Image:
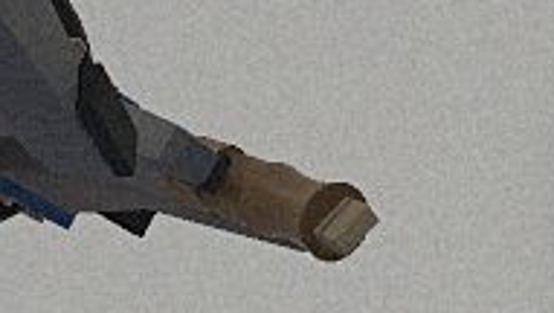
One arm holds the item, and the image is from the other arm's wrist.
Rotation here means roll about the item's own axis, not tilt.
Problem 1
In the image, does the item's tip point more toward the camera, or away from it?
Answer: Toward
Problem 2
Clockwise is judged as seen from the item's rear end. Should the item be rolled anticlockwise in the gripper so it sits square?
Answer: No
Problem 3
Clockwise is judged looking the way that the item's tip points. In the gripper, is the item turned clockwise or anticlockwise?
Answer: Anticlockwise
